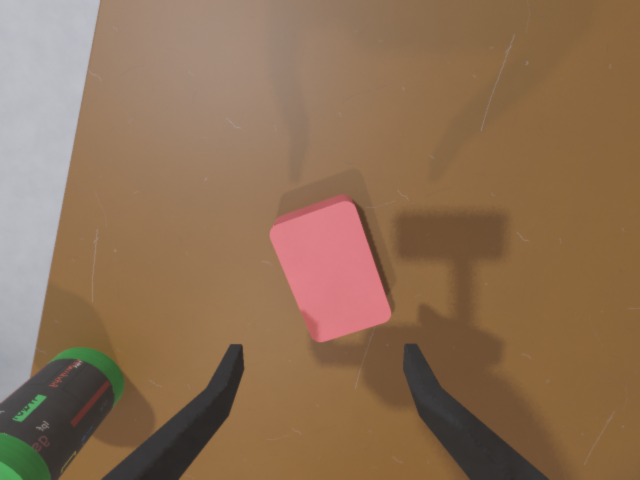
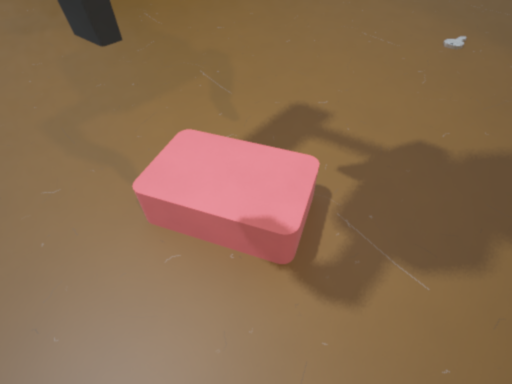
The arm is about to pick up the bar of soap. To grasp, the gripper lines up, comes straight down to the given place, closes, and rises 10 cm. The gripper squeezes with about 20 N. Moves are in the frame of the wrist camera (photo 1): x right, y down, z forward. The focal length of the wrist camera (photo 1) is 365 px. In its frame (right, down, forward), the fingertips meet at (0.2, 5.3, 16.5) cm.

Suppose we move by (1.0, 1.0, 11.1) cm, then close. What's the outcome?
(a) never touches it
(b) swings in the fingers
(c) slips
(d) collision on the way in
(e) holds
c

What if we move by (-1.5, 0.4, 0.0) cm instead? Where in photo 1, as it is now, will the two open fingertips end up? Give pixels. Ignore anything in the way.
(210, 366) and (370, 366)

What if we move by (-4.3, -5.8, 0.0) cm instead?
(149, 229) and (308, 229)

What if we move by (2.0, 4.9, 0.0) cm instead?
(288, 466) and (448, 466)

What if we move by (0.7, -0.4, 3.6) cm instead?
(269, 330) and (400, 329)
